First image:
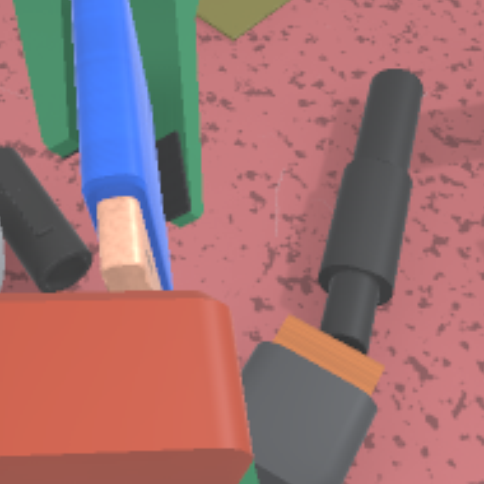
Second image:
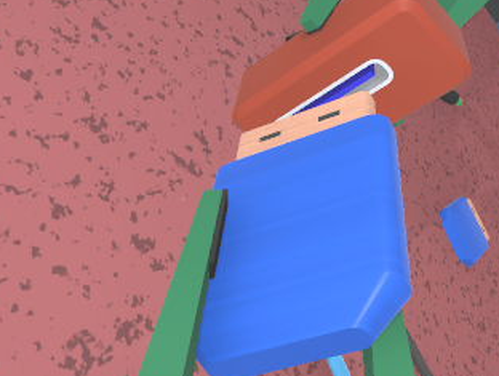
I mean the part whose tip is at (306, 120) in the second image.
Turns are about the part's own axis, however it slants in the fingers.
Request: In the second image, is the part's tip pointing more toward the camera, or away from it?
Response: Away

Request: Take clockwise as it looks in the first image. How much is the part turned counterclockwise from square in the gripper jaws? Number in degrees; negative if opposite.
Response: -30

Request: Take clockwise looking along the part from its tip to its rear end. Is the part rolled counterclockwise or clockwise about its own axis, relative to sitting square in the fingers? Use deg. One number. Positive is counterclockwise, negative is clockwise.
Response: -30
